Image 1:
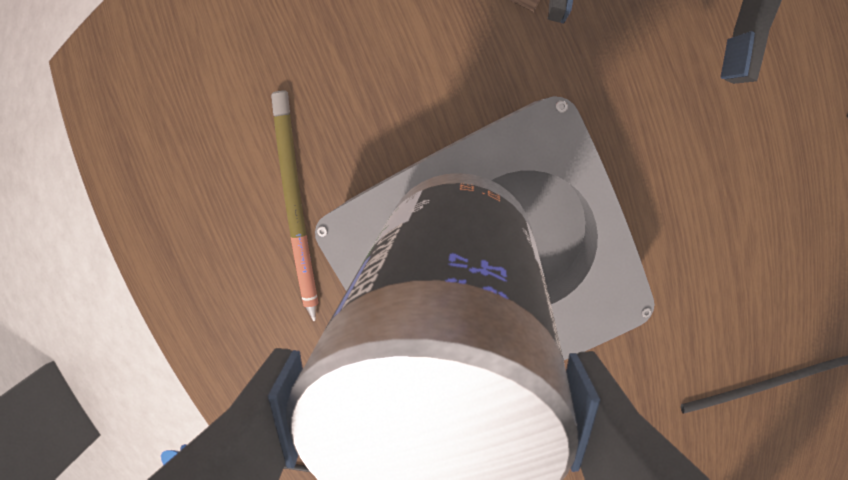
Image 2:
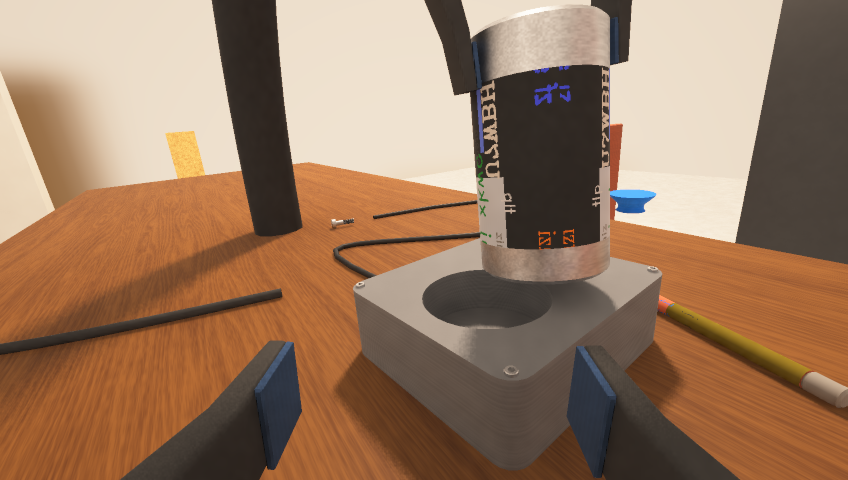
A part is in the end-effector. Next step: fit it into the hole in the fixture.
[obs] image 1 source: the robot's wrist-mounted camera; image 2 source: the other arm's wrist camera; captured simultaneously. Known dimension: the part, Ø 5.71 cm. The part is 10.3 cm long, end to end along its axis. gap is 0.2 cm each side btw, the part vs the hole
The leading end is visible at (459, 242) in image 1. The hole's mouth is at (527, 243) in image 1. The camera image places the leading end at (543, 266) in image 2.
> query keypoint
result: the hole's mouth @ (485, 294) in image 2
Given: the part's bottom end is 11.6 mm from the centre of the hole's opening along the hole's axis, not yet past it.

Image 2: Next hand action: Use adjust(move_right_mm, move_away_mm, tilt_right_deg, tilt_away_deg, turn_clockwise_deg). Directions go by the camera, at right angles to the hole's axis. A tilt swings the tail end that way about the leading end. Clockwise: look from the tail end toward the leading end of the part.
adjust(-26.7, -8.8, 3, -6, 0)
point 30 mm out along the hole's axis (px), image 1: (535, 268)
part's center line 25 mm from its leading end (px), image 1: (455, 272)
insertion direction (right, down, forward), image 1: [0.13, -0.28, 0.95]
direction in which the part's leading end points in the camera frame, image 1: [0.13, -0.40, 0.91]
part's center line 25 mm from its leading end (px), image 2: (541, 214)
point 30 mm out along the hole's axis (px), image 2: (484, 235)
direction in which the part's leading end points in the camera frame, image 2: [0.10, 0.98, 0.20]
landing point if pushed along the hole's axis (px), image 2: (542, 288)
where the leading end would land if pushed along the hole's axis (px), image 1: (460, 234)
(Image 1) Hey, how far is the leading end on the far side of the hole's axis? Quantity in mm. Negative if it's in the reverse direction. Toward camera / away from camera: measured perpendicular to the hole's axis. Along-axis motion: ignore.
-6
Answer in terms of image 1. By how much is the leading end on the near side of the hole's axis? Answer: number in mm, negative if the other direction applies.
+6
